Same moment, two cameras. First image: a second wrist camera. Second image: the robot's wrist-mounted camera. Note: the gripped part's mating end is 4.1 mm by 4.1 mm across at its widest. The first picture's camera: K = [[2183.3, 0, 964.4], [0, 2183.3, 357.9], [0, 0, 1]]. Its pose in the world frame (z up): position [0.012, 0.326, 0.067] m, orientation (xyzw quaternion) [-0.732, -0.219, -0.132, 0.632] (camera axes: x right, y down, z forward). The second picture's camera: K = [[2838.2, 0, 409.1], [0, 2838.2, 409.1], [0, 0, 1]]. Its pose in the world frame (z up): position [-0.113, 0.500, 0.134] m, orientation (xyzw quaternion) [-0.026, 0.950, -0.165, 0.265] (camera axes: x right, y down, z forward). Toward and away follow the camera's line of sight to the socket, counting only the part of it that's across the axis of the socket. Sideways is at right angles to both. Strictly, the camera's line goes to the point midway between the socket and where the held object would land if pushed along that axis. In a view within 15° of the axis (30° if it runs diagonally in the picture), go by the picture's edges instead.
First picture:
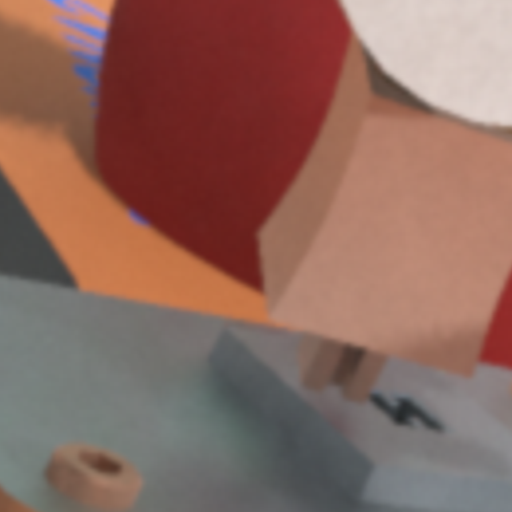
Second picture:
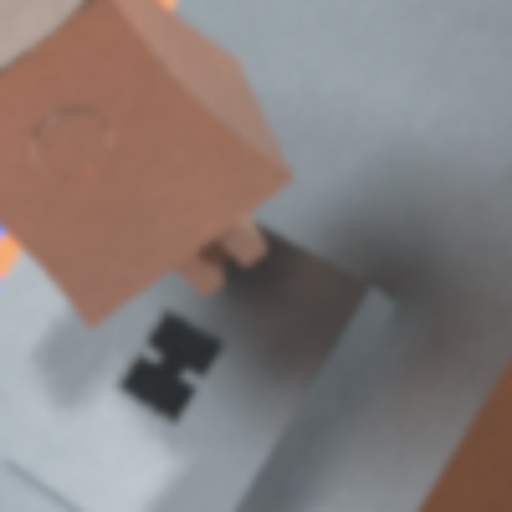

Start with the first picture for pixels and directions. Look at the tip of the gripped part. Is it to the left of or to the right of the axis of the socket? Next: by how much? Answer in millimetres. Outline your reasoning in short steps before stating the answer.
Tip at (329, 379), socket at (404, 409)
Gap along the axis ≈ 1.1 mm
Pushed straight in, it lands at (321, 395)
Its miss has a component of 80.7 px to the left
Scale that way ≈ 16.48 px/mm
Offset = 80.7 / 16.48 = 4.9 mm
Answer: Left, 4.9 mm

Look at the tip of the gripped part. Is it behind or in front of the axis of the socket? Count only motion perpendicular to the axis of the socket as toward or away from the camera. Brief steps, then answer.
The first picture: tip at (329, 379), socket at (404, 409)
The second picture: tip at (226, 250), socket at (168, 365)
Let g be the gap along the axis, d the offset away from the first picture's camera, and s the offset to the right in the first picture
s ≈ -4.9 mm
In the first picture it looks -0.2 mm out along the axis: 0.95 g + 0.3 d + 0.01 s = -0.2
In the second picture it looks 0.5 mm out along the axis: 0.66 g - 0.54 d + 0.53 s = 0.5
Solving: g = 1.2 mm, d = -4.3 mm
Answer: In front

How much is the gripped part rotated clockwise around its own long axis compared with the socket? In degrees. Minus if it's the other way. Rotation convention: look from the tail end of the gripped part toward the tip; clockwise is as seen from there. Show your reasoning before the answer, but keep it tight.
Across its tip, its midline runs from (297, 369) to (361, 387)
Matched to the socket, that would run from (301, 378) to (357, 379)
So it's rolled about 25° clockwise
Answer: 25

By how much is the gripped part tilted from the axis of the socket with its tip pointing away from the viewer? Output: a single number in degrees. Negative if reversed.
11
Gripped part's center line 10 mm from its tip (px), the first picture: (394, 244)
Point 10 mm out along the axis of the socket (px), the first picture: (472, 272)
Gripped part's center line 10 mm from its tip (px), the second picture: (111, 140)
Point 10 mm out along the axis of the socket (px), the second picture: (51, 295)
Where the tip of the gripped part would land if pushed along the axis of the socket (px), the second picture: (238, 258)
